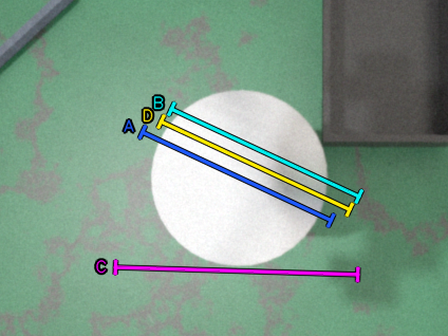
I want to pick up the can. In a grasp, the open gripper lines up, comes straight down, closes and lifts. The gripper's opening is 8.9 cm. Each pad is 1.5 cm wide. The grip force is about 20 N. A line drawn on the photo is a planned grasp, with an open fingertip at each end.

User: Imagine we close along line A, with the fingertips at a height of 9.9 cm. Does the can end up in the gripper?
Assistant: Yes
